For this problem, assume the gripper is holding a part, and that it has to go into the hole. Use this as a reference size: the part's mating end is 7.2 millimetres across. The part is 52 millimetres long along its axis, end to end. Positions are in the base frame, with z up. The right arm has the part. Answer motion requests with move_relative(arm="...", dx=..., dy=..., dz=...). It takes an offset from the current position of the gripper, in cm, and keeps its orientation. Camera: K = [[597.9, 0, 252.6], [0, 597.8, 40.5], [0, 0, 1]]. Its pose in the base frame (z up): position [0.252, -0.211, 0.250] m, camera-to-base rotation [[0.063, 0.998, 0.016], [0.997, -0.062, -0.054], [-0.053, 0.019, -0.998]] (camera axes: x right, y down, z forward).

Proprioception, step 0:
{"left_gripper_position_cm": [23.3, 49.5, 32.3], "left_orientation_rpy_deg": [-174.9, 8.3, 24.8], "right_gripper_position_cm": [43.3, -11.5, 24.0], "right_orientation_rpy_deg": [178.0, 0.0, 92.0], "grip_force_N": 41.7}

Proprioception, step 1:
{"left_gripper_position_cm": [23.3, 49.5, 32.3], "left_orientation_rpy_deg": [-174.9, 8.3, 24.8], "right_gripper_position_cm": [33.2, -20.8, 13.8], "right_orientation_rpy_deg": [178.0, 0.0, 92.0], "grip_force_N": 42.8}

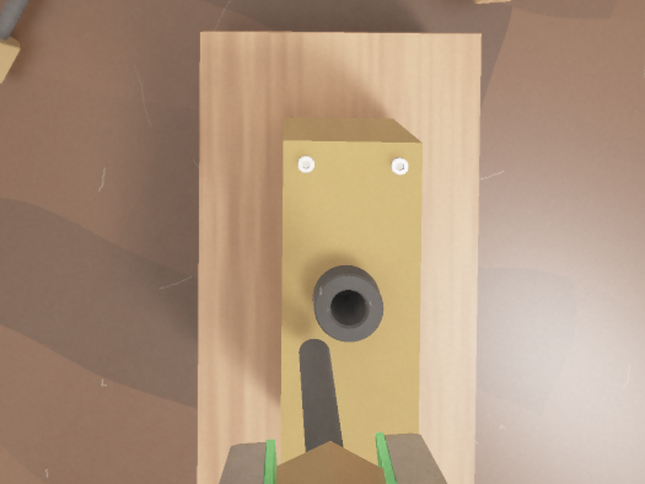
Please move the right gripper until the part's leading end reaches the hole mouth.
move_relative(arm="right", dx=-1.0, dy=0.9, dz=-0.1)
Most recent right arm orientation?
[178.0, 0.0, 92.0]
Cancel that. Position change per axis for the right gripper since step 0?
[-10.1, -9.3, -10.2]
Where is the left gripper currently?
[23.3, 49.5, 32.3]
